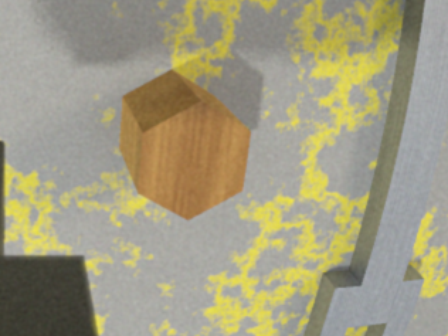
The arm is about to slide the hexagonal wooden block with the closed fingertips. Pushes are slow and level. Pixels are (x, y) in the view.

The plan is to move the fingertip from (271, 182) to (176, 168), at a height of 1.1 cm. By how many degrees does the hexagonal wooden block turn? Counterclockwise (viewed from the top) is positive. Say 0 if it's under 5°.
-19
